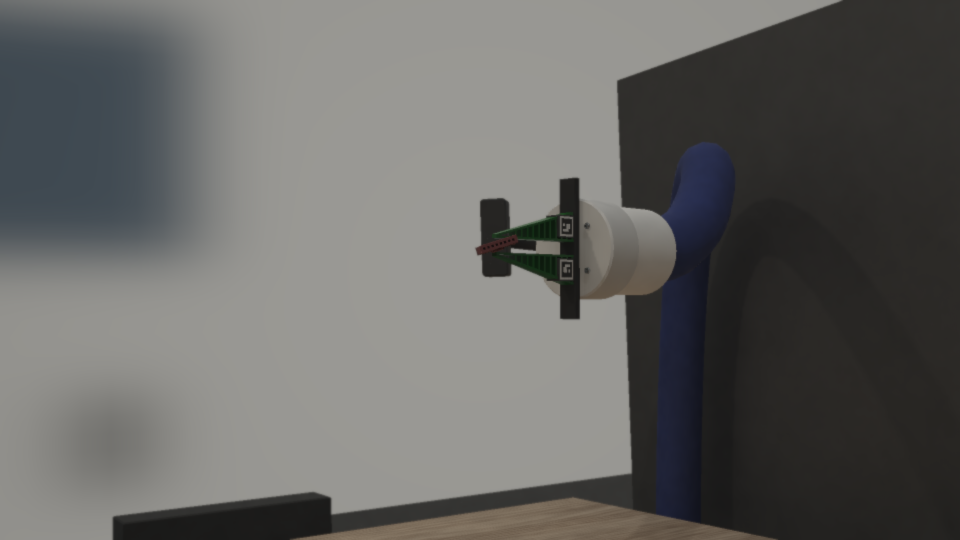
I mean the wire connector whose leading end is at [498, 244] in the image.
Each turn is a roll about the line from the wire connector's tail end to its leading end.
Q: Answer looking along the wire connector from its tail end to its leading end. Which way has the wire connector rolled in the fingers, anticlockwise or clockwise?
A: clockwise
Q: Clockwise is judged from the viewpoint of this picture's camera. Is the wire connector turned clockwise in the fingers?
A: no
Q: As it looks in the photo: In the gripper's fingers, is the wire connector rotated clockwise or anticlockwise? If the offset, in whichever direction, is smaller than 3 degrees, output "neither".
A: anticlockwise
